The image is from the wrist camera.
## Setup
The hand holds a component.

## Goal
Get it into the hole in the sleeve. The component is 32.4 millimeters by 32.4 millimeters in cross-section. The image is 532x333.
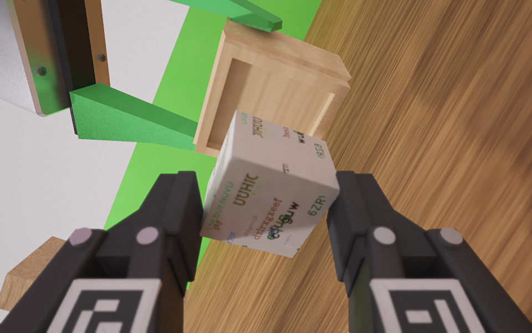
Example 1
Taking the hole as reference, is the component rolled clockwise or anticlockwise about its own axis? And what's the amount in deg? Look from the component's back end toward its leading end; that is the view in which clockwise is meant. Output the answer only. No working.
Clockwise, 2.1°

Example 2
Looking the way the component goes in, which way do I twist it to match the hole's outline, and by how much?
Counterclockwise, 2.1°

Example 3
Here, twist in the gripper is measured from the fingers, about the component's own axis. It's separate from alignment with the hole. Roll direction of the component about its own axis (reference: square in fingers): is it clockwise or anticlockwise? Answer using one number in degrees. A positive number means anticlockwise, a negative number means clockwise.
-22.3

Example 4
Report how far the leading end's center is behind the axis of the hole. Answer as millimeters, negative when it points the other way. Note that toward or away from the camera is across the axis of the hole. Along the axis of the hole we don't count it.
+6

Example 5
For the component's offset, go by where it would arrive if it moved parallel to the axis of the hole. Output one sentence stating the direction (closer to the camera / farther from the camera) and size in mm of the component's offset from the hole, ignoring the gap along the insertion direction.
The component is 6 mm farther from the camera.

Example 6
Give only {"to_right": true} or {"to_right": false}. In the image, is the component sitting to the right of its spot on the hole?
{"to_right": false}

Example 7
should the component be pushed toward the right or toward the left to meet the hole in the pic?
toward the right

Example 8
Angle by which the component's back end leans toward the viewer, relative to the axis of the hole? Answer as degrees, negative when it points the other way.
+2.8

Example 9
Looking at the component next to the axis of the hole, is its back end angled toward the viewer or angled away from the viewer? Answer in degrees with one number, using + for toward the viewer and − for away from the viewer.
+2.8

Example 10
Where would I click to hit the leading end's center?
(264, 162)

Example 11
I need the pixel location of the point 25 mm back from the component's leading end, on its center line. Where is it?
(266, 212)

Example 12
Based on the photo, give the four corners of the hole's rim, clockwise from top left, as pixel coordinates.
(232, 57), (335, 94), (292, 171), (205, 146)

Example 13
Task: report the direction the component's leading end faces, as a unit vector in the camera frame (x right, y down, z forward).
[-0.03, -0.60, 0.80]

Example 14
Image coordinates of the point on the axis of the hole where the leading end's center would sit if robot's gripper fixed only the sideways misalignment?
(267, 148)

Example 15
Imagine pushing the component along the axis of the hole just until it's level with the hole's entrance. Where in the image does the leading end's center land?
(263, 135)
